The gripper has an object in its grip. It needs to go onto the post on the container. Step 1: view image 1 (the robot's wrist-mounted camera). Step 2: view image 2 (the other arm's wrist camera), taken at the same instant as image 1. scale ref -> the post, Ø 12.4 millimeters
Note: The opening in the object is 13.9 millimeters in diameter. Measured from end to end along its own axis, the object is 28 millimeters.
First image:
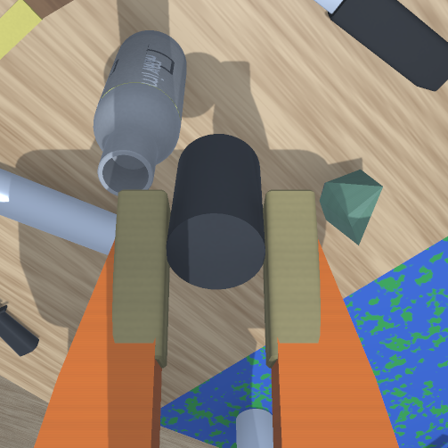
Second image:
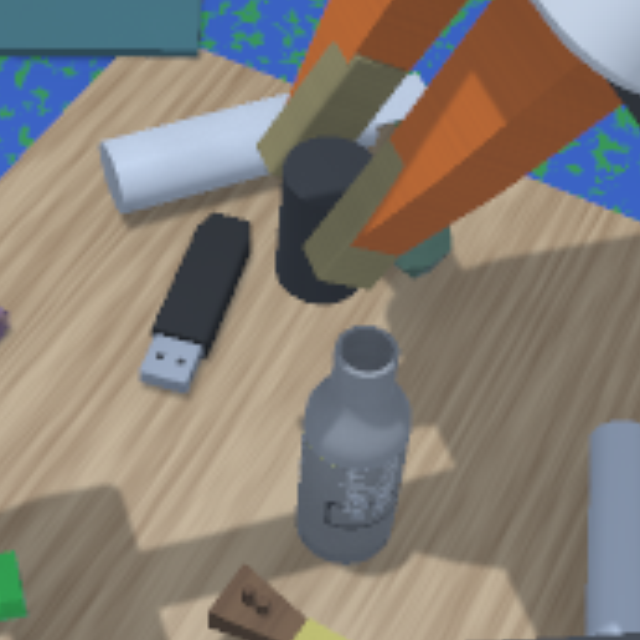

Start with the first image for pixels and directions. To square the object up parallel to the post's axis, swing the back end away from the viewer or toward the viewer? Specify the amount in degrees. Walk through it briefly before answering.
Leading end at (218, 169)
20 mm back along its center line: (216, 225)
If it were straight, that would be at (219, 224)
The difference has a component of 2.0 px away from the viewer
At about 4.24 px/mm, that's 2.0 / 4.24 = 0.5 mm
Its back end leans asin(0.5 / 20) = 1° that way, so its leading end points toward the viewer
Answer: toward, 1 degree
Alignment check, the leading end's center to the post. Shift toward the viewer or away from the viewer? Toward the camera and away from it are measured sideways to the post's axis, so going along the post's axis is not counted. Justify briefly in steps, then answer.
The first image: leading end at (218, 169), post at (125, 175)
The second image: leading end at (320, 269), post at (366, 350)
Let g be the gap along the axis, d the offset away from the first image's camera, and s the offset to the right in the first image
s ≈ 20.1 mm
In the first image it looks -6.0 mm out along the axis: 0.54 g + 0.83 d - 0.12 s = -6.0
In the second image it looks -11.1 mm across the axis (right is positive): 0.95 d - 0.32 s = -11.1
Solving: g = 0.9 mm, d = -4.9 mm
Answer: away
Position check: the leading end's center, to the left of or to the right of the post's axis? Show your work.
Leading end at (218, 169), post at (125, 175)
Gap along the axis ≈ 1.0 mm
Pushed straight on, it lands at (218, 167)
Its miss has a component of 91.7 px to the right
Scale that way ≈ 4.55 px/mm
Offset = 91.7 / 4.55 = 20.2 mm
Answer: right
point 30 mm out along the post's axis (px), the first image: (104, 263)
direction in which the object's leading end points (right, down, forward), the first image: [0.03, -0.60, 0.80]
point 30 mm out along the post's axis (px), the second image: (380, 244)
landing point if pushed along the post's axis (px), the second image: (320, 272)
